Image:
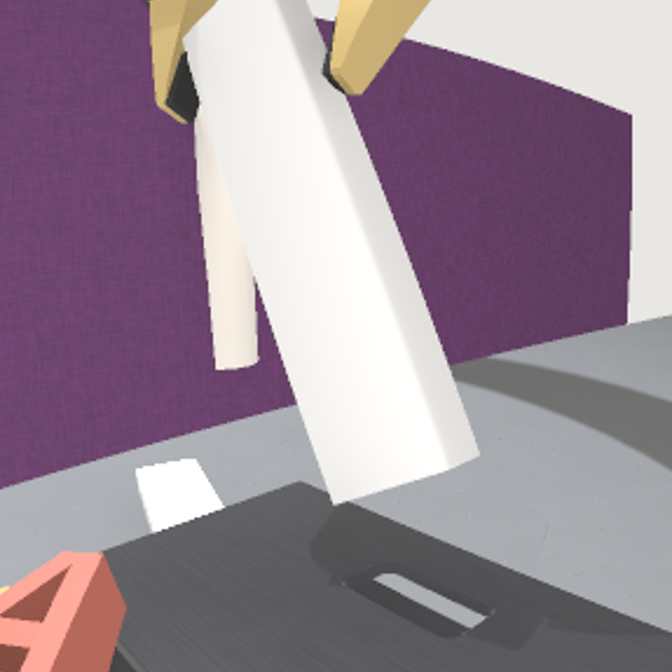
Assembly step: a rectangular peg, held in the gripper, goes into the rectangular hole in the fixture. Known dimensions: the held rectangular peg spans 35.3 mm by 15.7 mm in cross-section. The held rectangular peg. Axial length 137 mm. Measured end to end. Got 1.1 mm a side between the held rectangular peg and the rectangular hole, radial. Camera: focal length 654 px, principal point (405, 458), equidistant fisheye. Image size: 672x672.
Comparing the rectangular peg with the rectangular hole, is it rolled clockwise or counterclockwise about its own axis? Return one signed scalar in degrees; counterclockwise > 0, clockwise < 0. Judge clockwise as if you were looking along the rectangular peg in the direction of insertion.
10.9
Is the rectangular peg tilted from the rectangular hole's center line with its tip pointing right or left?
right
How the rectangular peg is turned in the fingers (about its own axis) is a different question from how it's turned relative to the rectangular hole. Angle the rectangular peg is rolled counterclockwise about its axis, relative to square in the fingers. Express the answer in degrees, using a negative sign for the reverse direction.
-13.8
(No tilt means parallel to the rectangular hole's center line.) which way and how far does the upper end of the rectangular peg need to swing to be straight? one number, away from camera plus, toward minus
-19.0°
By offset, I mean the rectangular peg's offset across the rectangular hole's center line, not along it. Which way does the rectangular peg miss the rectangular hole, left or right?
left
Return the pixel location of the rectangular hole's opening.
(416, 593)
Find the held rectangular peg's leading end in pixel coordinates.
(404, 481)
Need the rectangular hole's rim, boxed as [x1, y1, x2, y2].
[339, 555, 498, 639]
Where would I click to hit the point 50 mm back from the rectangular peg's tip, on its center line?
(332, 279)
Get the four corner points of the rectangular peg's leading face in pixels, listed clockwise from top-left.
(329, 506), (369, 489), (483, 453), (448, 470)
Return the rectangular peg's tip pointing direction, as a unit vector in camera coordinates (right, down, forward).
[0.34, 0.94, 0.02]
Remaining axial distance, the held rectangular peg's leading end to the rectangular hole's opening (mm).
29.9 mm
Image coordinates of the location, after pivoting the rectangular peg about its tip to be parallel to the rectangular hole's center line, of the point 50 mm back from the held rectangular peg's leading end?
(401, 259)
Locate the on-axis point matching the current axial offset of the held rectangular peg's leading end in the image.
(415, 482)
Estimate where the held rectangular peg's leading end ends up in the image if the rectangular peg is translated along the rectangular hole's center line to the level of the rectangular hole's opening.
(406, 591)
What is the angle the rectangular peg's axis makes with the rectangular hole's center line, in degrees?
26.6°
